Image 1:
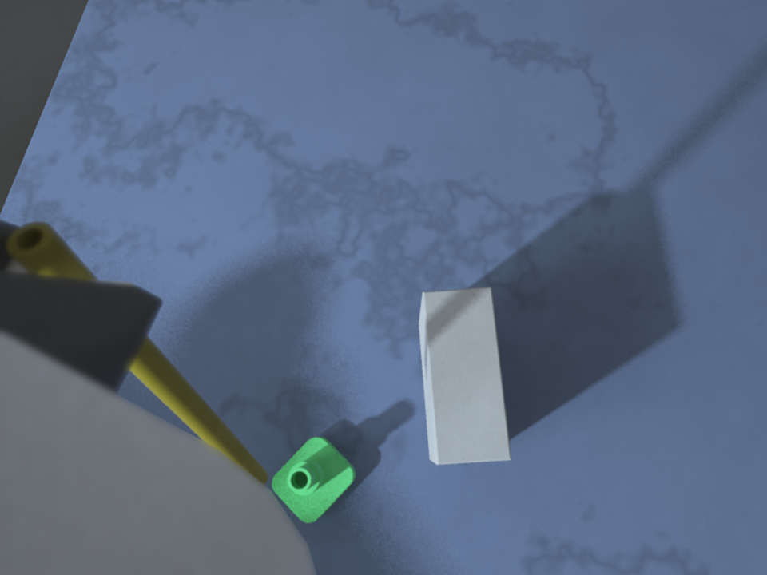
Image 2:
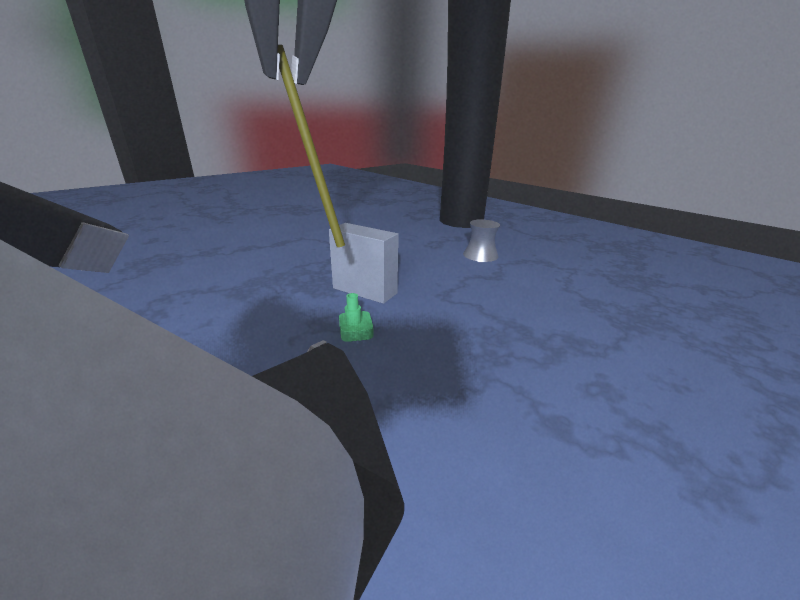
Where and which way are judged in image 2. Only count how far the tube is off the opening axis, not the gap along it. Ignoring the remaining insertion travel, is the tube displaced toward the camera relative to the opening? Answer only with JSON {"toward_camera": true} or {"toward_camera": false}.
{"toward_camera": true}
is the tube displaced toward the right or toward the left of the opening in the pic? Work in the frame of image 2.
toward the left
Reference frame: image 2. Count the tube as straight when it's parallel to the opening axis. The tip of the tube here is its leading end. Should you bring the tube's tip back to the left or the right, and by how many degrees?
The left, 14°
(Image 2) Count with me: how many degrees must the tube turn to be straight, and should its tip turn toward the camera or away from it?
11 degrees, away from the camera.
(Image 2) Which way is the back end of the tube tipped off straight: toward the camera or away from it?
The back end is tipped away from the camera.
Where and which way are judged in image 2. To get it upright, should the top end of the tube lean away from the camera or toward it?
toward
